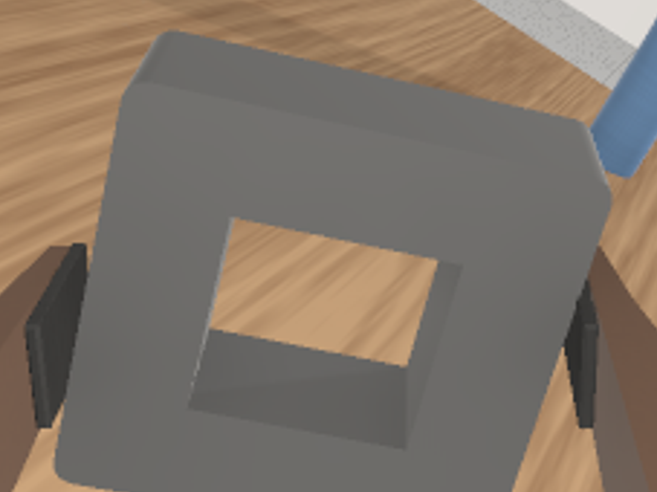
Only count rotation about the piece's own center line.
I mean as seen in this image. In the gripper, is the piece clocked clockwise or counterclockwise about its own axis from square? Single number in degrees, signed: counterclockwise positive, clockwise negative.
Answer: -14

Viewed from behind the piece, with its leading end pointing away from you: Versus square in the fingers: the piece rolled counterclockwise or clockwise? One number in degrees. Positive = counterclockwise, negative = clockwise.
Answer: -14
